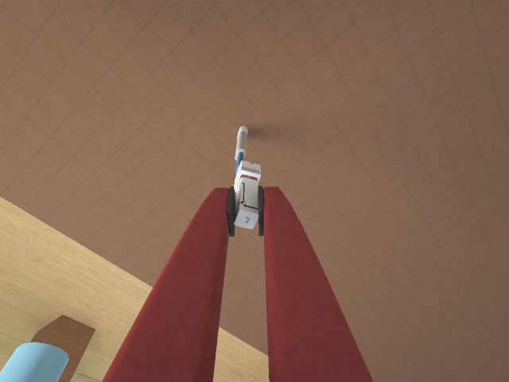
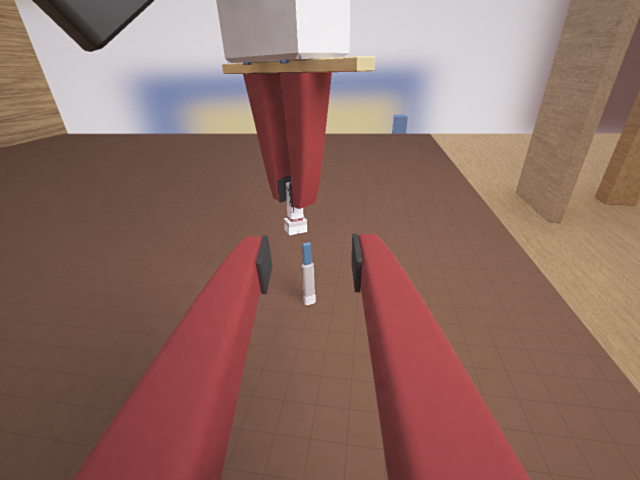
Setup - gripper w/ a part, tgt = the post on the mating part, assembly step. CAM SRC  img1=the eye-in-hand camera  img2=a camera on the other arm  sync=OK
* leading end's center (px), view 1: (247, 173)
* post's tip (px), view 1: (238, 171)
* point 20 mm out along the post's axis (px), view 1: (236, 191)
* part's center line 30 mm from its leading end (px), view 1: (246, 211)
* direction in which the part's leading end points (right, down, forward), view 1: [-0.01, -0.62, 0.79]
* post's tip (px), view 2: (306, 243)
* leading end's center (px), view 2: (295, 230)
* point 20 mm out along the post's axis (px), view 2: (304, 218)
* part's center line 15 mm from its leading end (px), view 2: (295, 211)
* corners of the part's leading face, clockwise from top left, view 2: (284, 229), (302, 226), (307, 231), (289, 235)
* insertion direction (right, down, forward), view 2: [0.03, 0.87, 0.48]
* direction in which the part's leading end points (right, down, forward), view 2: [0.00, 0.90, 0.45]
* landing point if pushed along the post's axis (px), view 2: (296, 243)
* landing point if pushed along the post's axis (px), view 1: (247, 163)

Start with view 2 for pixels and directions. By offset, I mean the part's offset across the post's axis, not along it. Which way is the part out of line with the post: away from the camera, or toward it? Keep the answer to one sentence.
It is out of line away from the camera.

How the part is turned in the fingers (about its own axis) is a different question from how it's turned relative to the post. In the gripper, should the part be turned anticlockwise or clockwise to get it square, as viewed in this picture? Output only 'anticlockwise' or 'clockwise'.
anticlockwise

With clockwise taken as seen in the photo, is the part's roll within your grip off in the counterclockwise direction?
No

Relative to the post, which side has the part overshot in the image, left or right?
Left

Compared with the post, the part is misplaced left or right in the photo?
Left
